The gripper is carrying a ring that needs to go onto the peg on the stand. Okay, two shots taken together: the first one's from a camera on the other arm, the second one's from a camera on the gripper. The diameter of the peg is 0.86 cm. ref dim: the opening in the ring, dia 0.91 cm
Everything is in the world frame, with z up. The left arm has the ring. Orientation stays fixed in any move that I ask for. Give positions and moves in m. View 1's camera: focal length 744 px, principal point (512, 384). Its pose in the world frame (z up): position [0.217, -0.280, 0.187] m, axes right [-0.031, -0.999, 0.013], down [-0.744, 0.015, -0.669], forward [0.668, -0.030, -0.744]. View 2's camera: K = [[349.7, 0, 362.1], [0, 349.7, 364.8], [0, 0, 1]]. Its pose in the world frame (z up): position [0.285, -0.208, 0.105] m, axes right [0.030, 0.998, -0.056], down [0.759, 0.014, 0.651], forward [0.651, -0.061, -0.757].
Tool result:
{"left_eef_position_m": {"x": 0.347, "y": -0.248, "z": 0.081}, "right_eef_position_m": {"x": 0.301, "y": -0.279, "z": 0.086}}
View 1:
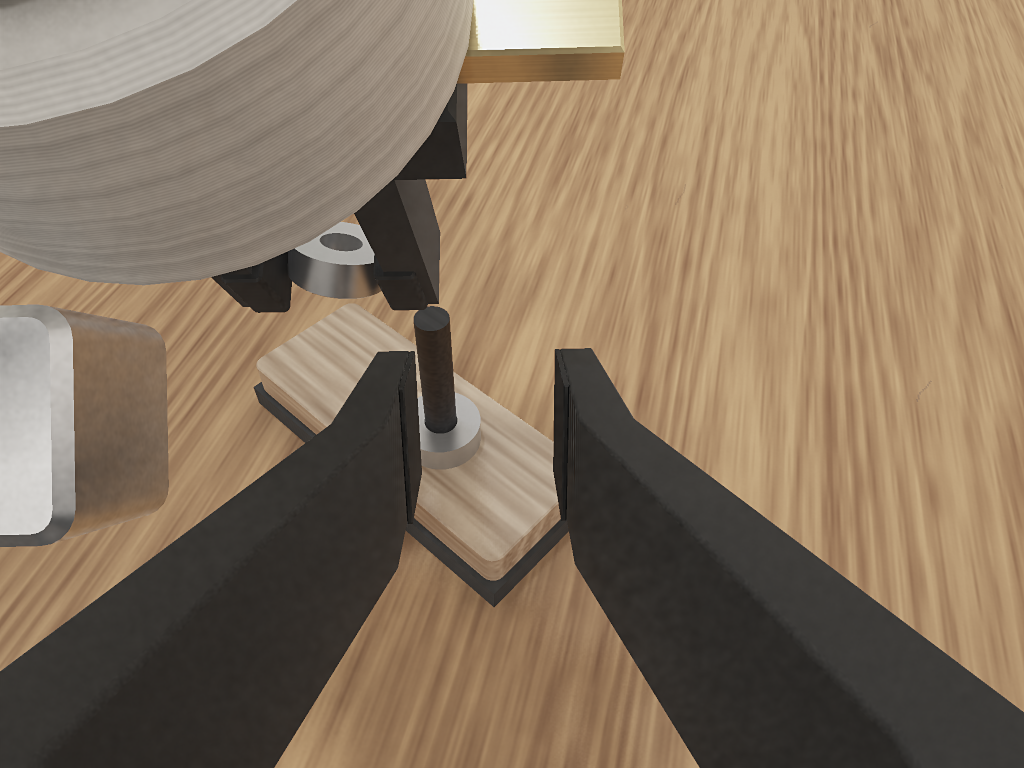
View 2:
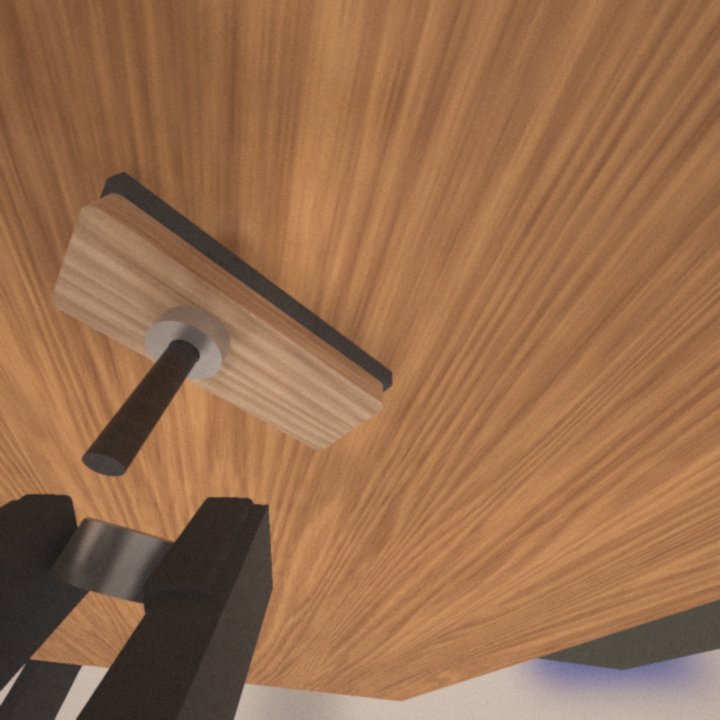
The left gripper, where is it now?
{"x": 0.347, "y": -0.248, "z": 0.081}
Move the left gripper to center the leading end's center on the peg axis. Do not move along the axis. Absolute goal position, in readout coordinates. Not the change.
{"x": 0.349, "y": -0.267, "z": 0.081}
